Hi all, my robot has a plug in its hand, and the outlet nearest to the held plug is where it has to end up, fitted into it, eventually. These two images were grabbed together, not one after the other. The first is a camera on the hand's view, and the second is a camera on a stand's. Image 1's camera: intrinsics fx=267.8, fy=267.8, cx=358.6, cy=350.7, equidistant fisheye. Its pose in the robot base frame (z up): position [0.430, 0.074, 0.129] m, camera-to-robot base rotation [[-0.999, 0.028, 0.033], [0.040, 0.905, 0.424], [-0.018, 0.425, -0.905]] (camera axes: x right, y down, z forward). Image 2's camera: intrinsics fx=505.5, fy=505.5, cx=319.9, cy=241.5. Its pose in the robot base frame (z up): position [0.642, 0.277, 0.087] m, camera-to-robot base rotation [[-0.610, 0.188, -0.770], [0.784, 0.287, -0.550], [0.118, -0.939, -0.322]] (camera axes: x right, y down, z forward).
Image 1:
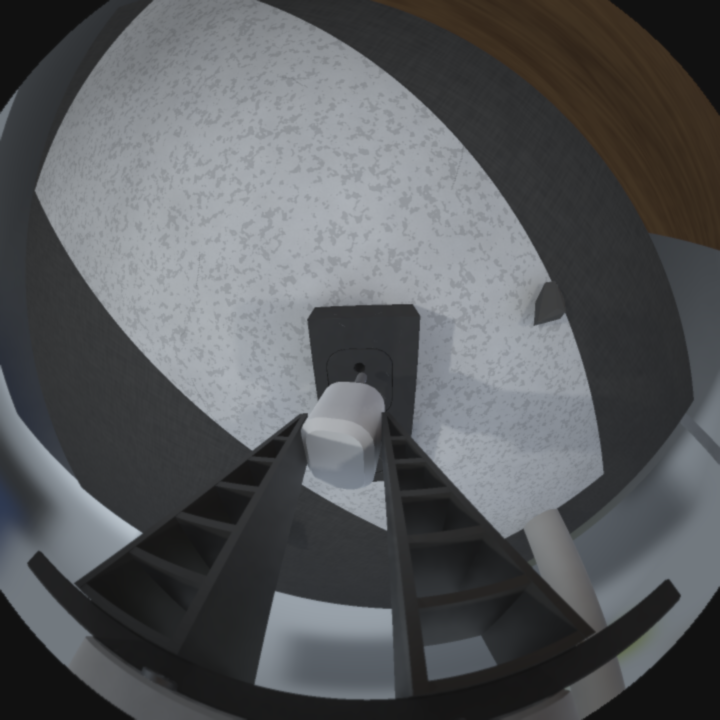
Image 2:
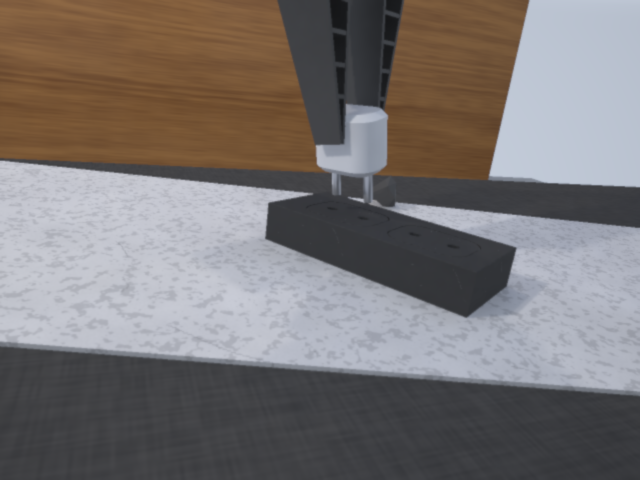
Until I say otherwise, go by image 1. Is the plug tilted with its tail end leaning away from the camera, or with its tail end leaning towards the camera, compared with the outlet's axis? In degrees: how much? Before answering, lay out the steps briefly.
Tip at (363, 394)
30 mm back along its center line: (346, 436)
If it were straight, that would be at (362, 440)
The difference has a component of 2.5 px towards the camera
At about 1.93 px/mm, that's 2.5 / 1.93 = 1.3 mm
Its tail end leans asin(1.3 / 30) = 2° that way, so its tip points away from the camera
Answer: Towards, 2°

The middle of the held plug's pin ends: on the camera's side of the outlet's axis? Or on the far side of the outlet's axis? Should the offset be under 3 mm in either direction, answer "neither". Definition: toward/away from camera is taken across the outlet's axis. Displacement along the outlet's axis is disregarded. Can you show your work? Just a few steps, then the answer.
Image 1: tip at (363, 394), outlet at (360, 385)
Image 2: tip at (352, 198), outlet at (347, 213)
Let g be the gap along the axis, d the offset away from image 1's camera, and s the offset to the right in image 1
s ≈ 1.4 mm
In image 1 it looks 4.4 mm out along the axis: 0.54 g + 0.84 d - 0.01 s = 4.4
In image 2 it looks 7.6 mm out along the axis: 0.97 g - 0.15 d + 0.21 s = 7.6
Solving: g = 7.6 mm, d = 0.4 mm
Answer: neither

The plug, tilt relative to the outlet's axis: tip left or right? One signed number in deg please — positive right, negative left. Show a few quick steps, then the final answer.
Tip at (363, 394)
30 mm back along its center line: (346, 436)
If it were straight, that would be at (362, 440)
The difference has a component of 16.2 px left
At about 2.72 px/mm, that's 16.2 / 2.72 = 6.0 mm
Its tail end leans asin(6.0 / 30) = 12° that way, so its tip points right
Answer: 12
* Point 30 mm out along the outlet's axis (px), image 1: (359, 426)
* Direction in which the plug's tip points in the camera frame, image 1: [0.22, -0.37, 0.90]
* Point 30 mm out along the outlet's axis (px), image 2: (356, 153)
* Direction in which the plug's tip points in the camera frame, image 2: [0.05, 0.90, 0.44]
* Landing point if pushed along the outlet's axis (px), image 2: (350, 213)
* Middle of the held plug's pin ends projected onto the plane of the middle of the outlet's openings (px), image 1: (363, 385)

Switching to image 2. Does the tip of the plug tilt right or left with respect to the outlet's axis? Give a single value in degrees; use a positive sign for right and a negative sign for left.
9

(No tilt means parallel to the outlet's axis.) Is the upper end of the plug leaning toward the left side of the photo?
Yes
